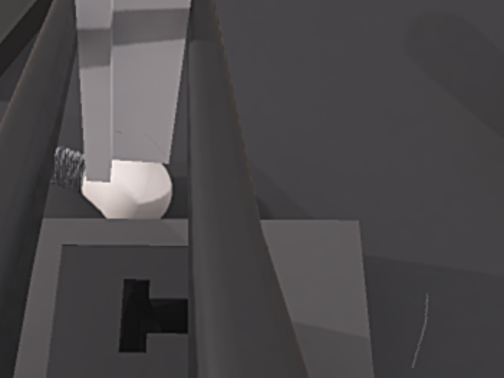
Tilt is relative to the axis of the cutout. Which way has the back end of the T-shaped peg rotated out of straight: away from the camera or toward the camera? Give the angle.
Toward the camera, 3°
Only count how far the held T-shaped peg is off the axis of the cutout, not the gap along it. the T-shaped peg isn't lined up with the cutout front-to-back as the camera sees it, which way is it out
back, away from the camera
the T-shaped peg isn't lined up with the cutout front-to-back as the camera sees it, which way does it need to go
forward, toward the camera
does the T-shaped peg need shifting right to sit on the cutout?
no
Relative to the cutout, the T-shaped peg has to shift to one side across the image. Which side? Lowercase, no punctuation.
left
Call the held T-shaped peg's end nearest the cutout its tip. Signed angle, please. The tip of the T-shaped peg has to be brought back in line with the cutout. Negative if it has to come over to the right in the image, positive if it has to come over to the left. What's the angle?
-8°
